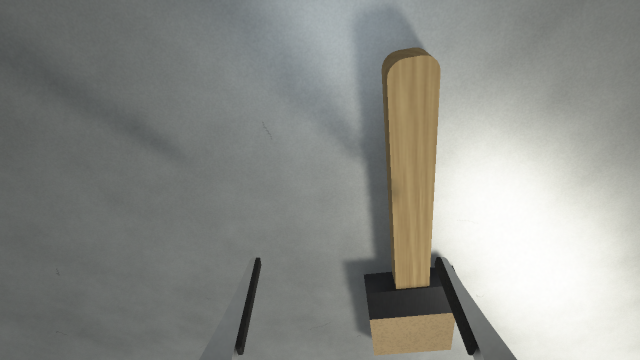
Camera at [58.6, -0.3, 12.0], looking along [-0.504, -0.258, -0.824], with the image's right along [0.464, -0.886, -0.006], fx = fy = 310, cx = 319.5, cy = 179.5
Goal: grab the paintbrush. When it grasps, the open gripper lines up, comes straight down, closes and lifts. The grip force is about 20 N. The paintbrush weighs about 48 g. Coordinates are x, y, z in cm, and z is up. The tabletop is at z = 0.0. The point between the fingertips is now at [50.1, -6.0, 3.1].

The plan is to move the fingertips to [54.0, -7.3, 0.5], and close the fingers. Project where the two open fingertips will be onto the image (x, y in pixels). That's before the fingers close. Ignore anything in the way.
[330, 171] and [498, 170]

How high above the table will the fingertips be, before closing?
0.5 cm

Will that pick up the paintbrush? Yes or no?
Yes

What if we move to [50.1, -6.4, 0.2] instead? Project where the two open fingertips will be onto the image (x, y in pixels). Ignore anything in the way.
[277, 217] and [423, 216]

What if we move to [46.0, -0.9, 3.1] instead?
[120, 280] and [283, 280]

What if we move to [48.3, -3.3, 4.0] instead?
[179, 283] and [359, 283]

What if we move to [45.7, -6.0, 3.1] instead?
[227, 315] and [375, 314]

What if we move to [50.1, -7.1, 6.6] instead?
[273, 352] and [491, 352]

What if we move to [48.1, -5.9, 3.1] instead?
[242, 287] and [403, 286]
